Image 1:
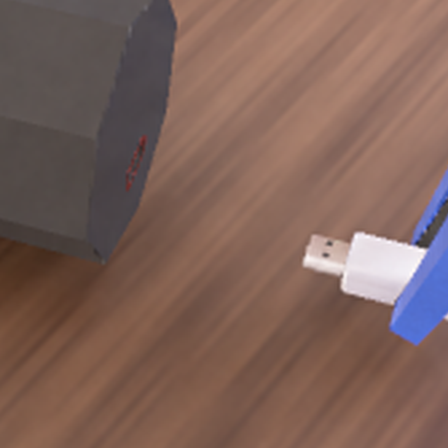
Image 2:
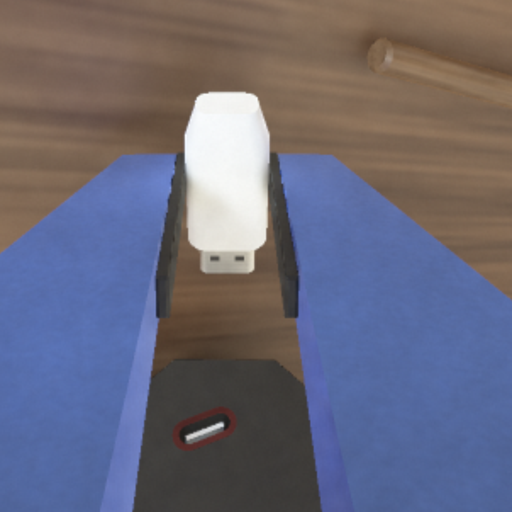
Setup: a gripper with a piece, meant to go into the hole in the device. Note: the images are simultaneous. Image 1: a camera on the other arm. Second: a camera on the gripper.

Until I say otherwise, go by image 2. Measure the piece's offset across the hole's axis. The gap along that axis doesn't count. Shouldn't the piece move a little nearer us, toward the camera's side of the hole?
Yes
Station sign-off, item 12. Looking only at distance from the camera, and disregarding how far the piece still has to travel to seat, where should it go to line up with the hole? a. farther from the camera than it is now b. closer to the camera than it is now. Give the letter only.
b
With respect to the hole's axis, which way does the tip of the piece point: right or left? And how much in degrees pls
0°
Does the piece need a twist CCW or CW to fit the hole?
It needs a 22° twist CCW.
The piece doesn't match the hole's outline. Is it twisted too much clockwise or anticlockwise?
clockwise
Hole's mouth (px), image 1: (135, 162)
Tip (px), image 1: (307, 250)
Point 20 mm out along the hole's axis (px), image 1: (247, 190)
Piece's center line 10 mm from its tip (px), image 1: (365, 265)
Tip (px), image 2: (227, 267)
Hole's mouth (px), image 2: (204, 428)
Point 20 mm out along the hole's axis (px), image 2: (202, 353)
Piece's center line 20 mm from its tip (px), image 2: (227, 167)
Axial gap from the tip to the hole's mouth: 32.1 mm
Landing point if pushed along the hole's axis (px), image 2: (227, 394)
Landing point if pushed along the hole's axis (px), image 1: (125, 203)
